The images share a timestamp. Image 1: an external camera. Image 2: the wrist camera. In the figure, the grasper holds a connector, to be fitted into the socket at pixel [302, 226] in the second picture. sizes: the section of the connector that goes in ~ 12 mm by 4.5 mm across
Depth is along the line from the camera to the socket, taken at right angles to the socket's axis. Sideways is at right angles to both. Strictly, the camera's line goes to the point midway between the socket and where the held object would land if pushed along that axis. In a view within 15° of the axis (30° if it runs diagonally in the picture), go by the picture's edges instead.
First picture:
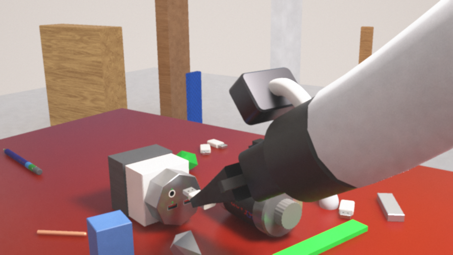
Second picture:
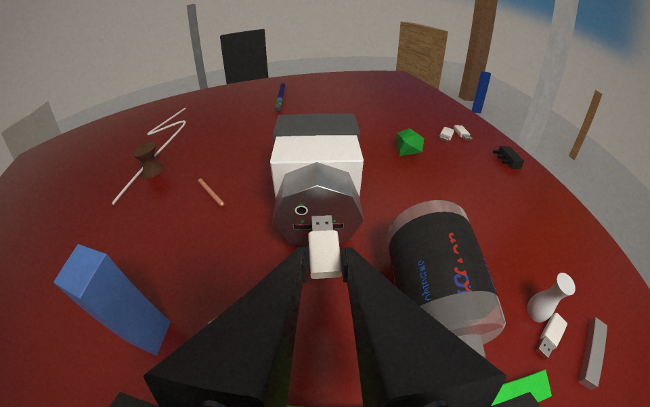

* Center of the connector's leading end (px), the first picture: (187, 190)
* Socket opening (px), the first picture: (172, 206)
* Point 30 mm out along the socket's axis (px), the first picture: (188, 215)
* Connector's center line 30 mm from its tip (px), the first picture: (205, 201)
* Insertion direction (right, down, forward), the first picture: [-0.65, -0.20, 0.73]
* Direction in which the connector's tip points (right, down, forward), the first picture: [-0.68, -0.30, 0.67]
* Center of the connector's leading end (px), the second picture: (321, 217)
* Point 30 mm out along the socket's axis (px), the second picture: (301, 263)
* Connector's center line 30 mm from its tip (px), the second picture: (325, 261)
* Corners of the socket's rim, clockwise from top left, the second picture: (293, 224), (311, 224), (311, 228), (294, 229)
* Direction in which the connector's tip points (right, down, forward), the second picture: [-0.07, -0.75, 0.65]
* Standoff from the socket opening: 10.4 mm
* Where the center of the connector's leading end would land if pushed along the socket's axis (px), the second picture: (321, 205)
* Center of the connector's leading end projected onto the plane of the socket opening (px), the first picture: (181, 187)

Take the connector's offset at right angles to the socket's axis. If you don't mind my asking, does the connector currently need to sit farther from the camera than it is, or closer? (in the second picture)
farther

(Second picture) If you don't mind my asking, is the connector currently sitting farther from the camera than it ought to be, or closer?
closer

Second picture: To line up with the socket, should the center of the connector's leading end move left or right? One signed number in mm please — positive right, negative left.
-12.0

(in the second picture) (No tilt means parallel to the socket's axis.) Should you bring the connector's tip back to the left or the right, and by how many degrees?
The right, 2°

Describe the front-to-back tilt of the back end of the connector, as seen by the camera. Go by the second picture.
Leaning away from the camera

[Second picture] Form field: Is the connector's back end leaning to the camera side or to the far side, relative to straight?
The back end leans 6° to the far side.

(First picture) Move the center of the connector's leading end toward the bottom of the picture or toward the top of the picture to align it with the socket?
Down

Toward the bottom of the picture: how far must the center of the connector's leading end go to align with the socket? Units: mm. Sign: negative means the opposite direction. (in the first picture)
22.8
